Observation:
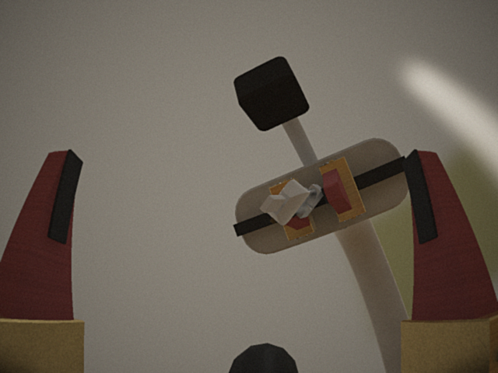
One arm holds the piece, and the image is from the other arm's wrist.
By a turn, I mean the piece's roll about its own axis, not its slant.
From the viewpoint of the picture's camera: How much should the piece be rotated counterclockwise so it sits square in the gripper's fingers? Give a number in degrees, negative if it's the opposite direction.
-30
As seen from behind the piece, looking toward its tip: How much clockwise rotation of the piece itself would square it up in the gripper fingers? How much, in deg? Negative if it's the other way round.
-30
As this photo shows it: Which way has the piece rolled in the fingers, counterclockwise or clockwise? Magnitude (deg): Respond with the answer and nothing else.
Counterclockwise, 30°
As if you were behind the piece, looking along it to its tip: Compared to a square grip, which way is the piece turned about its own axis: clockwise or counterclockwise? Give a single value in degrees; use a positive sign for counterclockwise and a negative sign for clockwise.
-30
